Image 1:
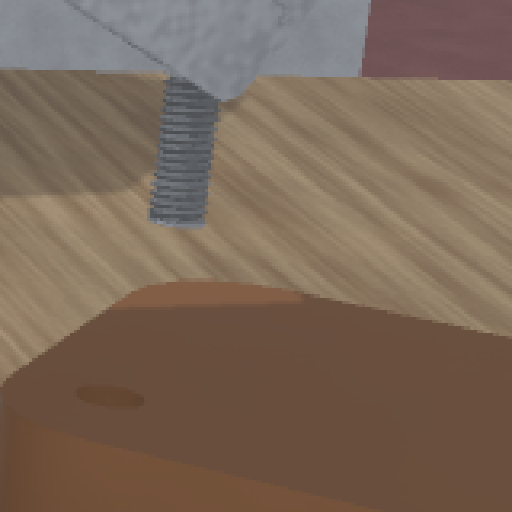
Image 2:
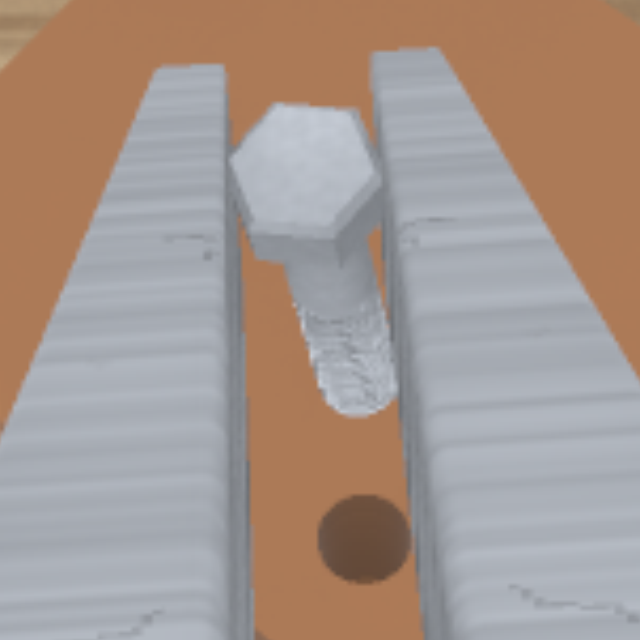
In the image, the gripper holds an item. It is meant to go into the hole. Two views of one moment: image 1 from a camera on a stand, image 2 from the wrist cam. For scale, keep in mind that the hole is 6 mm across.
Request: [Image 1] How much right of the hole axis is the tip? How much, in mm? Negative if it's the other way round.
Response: 3.5

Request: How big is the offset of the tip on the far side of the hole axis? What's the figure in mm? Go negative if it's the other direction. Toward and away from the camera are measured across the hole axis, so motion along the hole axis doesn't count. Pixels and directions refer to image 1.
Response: 1.5

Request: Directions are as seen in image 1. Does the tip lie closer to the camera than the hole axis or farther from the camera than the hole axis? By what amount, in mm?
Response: farther, 1.5 mm

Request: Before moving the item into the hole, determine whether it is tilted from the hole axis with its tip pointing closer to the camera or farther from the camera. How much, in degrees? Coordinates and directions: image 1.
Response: closer, 6 deg

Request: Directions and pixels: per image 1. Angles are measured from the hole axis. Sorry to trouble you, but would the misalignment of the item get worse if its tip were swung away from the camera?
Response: No
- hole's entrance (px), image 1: [109, 396]
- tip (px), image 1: [175, 223]
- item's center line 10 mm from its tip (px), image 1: [190, 107]
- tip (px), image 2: [359, 380]
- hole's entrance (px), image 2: [364, 538]
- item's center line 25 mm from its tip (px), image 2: [302, 169]
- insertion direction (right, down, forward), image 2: [0.05, 0.52, 0.85]
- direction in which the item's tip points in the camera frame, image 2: [0.15, 0.55, 0.82]
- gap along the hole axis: 15.7 mm
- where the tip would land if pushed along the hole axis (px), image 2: [364, 481]
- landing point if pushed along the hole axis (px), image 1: [152, 397]
